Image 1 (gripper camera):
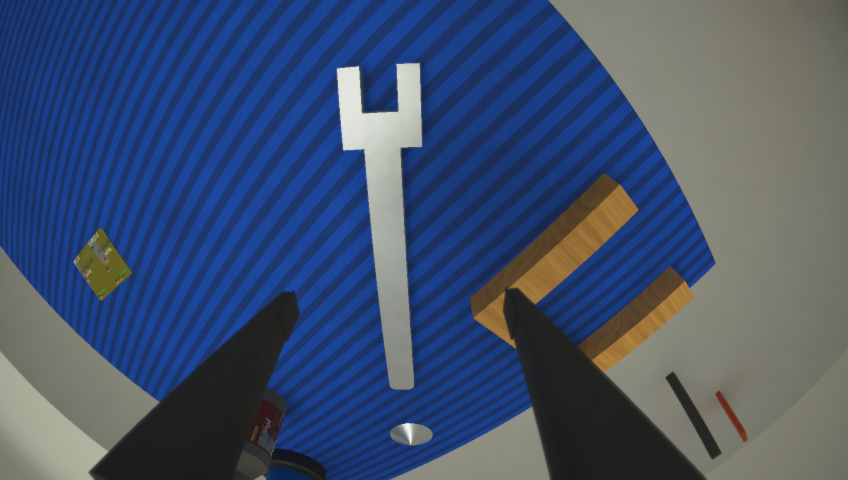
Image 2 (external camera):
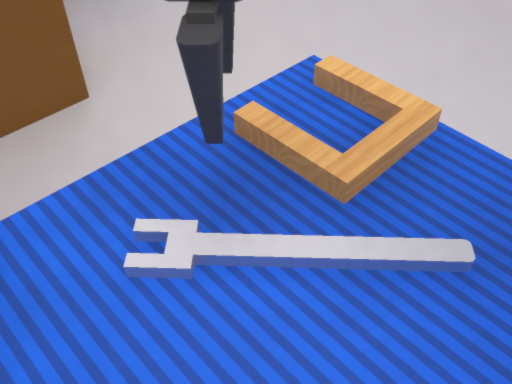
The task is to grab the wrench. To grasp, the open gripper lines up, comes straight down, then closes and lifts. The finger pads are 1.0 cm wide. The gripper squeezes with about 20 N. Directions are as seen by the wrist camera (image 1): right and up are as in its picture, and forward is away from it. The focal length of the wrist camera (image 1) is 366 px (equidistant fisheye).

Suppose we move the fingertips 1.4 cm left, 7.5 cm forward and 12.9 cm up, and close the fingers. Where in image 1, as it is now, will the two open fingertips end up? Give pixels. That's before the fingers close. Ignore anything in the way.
[328, 55] and [445, 48]

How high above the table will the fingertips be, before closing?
0.4 cm

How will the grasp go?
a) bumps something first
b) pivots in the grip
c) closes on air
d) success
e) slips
c

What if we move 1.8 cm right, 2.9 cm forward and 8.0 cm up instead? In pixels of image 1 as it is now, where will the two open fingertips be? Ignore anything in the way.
[366, 98] and [526, 96]

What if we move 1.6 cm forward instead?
[311, 295] and [494, 292]

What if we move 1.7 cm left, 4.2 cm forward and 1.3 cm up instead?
[293, 257] and [445, 254]

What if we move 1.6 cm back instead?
[279, 310] and [516, 308]
